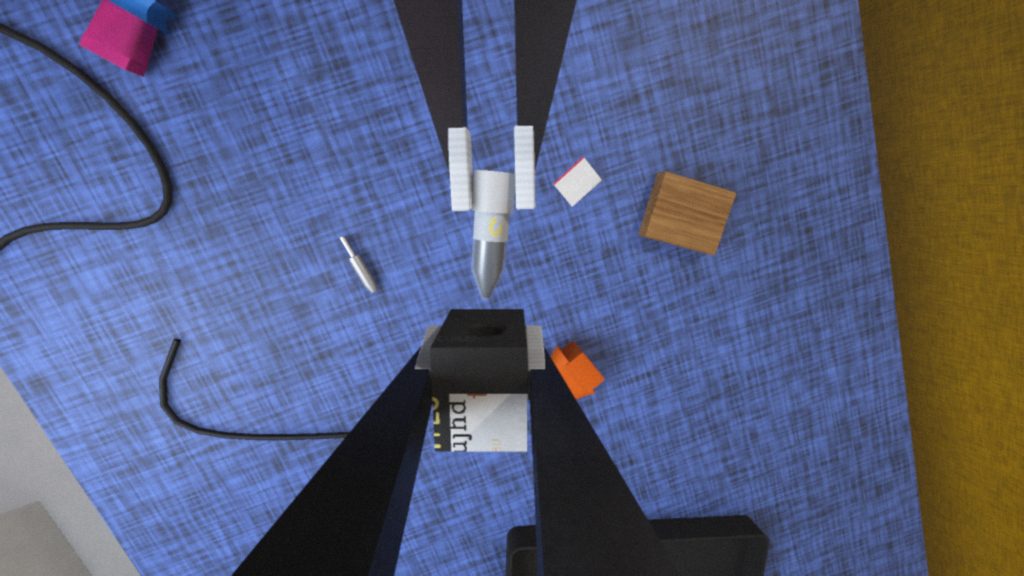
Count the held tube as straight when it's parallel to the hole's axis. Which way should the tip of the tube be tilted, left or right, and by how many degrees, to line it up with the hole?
Right, 5 degrees
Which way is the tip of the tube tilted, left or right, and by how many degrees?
Left, 5 degrees
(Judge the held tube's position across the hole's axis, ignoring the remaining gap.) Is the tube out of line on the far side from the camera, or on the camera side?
On the far side from the camera, 6.1 mm.
